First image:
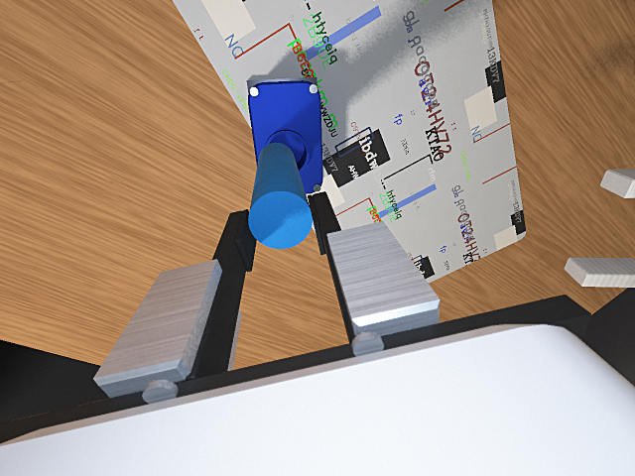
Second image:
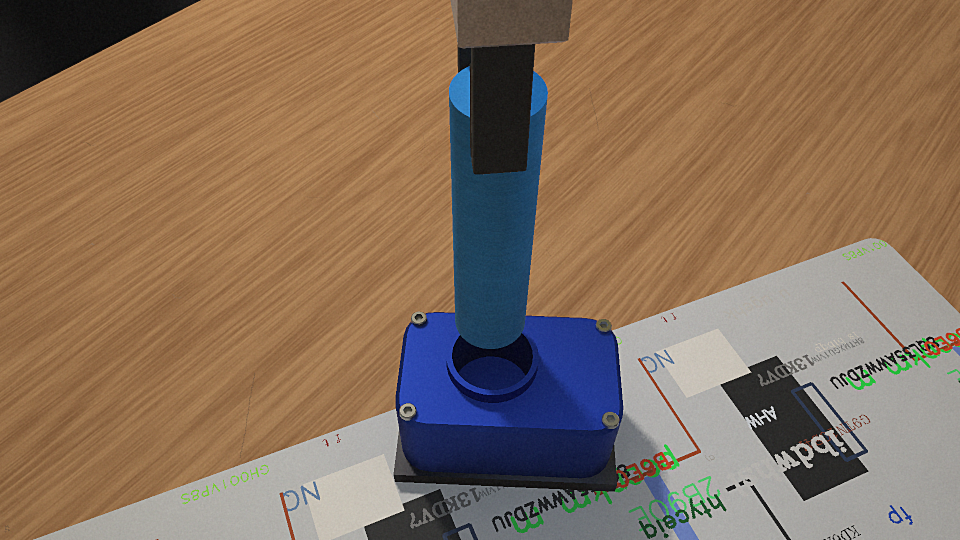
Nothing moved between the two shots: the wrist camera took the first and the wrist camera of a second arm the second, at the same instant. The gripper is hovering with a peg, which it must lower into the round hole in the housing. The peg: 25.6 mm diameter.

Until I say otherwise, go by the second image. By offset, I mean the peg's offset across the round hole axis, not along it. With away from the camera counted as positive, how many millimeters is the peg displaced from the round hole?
7.5 mm
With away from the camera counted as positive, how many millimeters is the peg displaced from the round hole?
7.5 mm
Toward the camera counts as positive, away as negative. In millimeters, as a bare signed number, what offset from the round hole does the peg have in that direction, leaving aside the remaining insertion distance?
-7.5
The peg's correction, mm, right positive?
1.3 mm
